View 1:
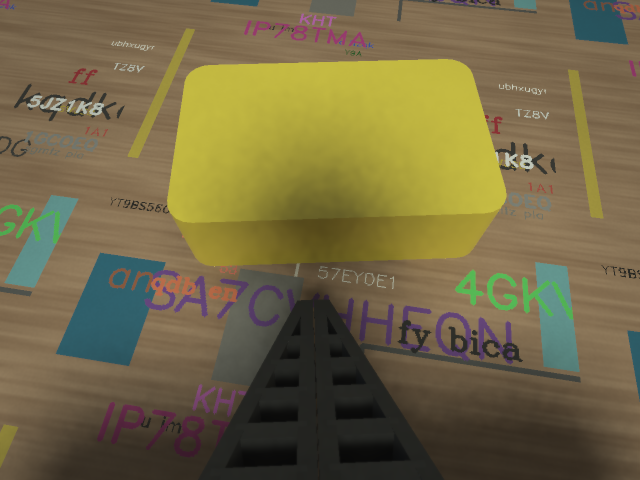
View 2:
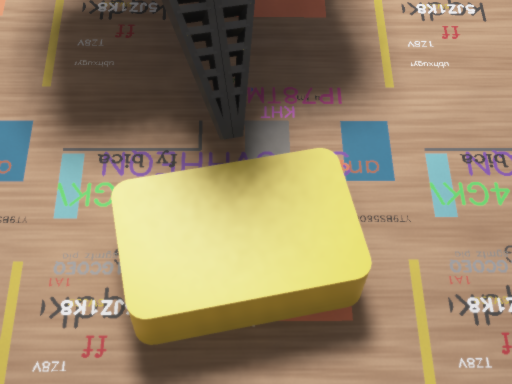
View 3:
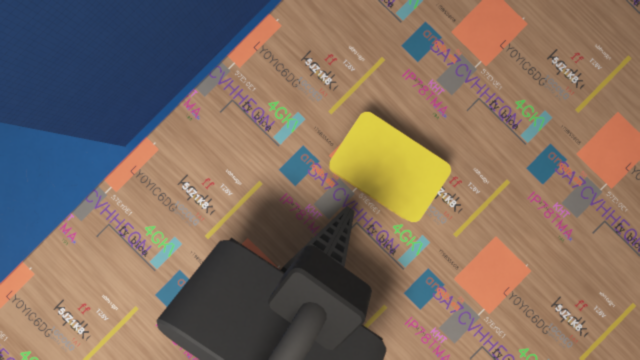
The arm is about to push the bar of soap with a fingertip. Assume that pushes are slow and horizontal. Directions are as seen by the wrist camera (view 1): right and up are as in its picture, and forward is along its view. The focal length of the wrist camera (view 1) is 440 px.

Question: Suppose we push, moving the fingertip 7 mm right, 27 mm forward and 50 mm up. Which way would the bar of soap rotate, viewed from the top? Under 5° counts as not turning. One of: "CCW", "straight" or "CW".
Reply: straight

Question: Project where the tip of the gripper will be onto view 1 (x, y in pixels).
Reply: [337, 151]
